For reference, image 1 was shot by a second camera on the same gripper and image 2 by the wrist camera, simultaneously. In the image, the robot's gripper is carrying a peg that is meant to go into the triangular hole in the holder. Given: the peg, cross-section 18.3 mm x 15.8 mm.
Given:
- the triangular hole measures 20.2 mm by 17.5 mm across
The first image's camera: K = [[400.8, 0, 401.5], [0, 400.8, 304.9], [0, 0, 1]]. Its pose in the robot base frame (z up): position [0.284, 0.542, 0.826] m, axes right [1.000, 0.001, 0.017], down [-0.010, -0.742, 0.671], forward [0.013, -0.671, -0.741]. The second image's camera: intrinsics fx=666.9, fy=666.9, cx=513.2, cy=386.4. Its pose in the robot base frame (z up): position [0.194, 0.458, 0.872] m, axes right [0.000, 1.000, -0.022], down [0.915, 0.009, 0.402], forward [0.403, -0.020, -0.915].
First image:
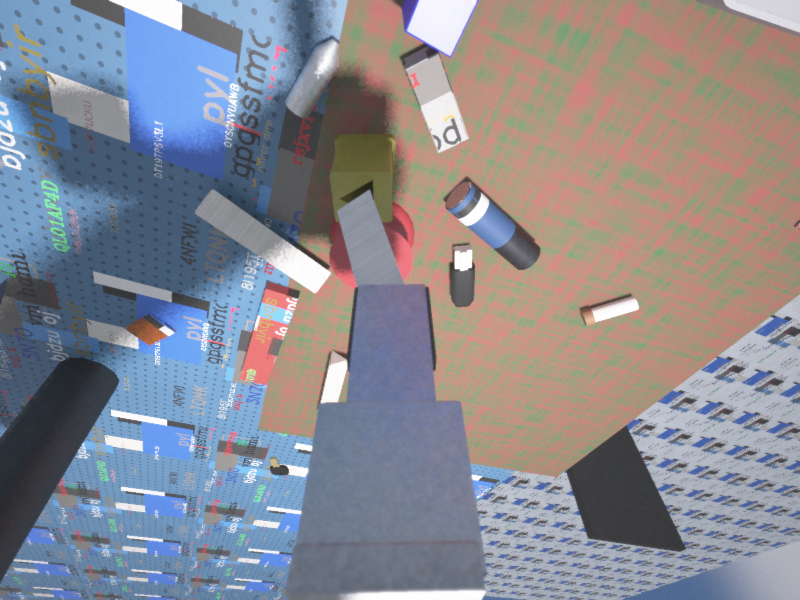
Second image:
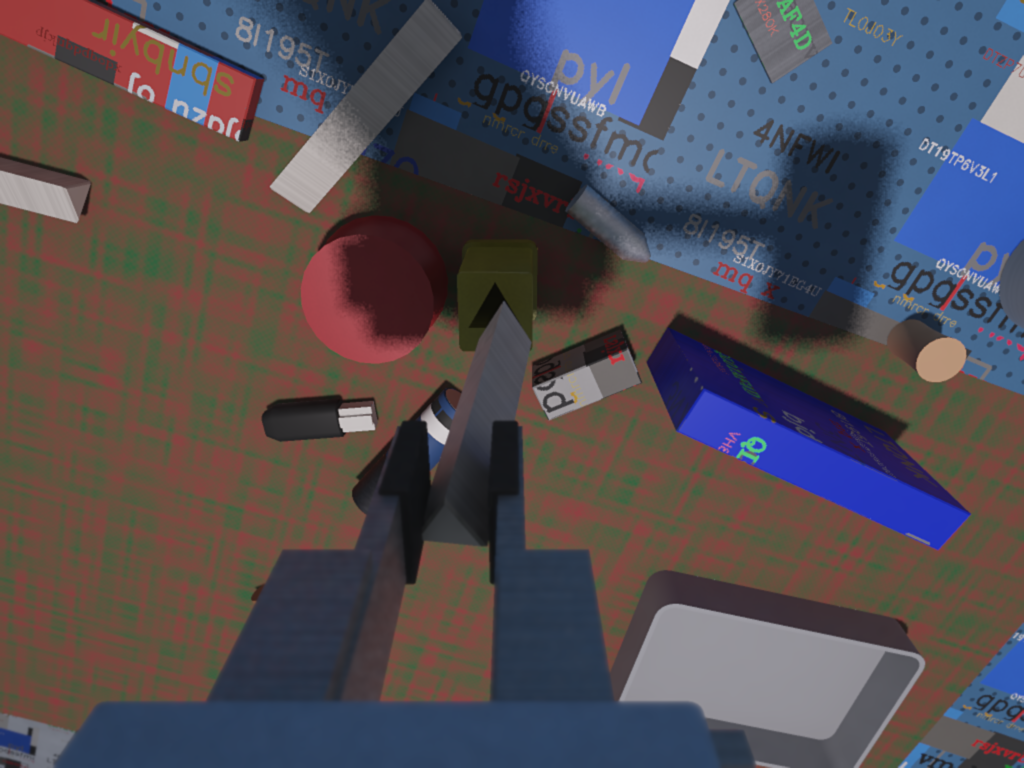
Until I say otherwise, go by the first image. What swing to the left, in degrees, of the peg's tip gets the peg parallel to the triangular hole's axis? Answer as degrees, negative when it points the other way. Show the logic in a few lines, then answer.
Tip at (359, 206)
30 mm back along its center line: (372, 247)
If it were straight, that would be at (354, 242)
The difference has a component of 18.4 px to the right
At about 2.41 px/mm, that's 18.4 / 2.41 = 7.6 mm
Its tail end leans asin(7.6 / 30) = 15° that way, so its tip points to the left
Answer: -15
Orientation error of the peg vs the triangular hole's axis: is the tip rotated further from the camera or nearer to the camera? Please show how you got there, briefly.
Tip at (359, 206)
30 mm back along its center line: (372, 247)
If it were straight, that would be at (354, 242)
The difference has a component of 4.5 px further from the camera
At about 2.0 px/mm, that's 4.5 / 2.0 = 2.2 mm
Its tail end leans asin(2.2 / 30) = 4° that way, so its tip points nearer to the camera
Answer: nearer
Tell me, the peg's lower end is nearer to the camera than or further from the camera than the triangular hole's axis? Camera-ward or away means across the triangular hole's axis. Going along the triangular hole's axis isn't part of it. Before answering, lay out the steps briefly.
The first image: tip at (359, 206), triangular hole at (362, 198)
The second image: tip at (505, 326), triangular hole at (495, 313)
Let g be the gap along the axis, d the offset away from the first image's camera, and s the offset to the right in the first image
s ≈ -1.1 mm
In the first image it looks 3.9 mm out along the axis: 0.46 g + 0.89 d = 3.9
In the second image it looks 4.0 mm across the axis (right is positive): -1.0 d - 0.02 s = 4.0
Solving: g = 16.2 mm, d = -4.0 mm
Answer: nearer
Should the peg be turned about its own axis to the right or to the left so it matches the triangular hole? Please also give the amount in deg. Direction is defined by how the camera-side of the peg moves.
0°
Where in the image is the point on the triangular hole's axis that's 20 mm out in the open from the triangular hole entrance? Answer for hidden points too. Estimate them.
(359, 218)
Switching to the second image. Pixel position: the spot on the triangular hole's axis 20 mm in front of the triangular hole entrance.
(492, 330)
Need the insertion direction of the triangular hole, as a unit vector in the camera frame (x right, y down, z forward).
[0.02, -0.40, 0.92]
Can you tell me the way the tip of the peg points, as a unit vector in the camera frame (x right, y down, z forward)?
[0.14, -0.60, 0.78]
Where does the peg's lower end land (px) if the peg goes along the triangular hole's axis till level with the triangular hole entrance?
(506, 312)
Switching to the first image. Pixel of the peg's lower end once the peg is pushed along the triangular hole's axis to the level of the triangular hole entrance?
(361, 191)
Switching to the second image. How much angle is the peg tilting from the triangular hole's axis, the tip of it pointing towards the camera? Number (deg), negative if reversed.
15
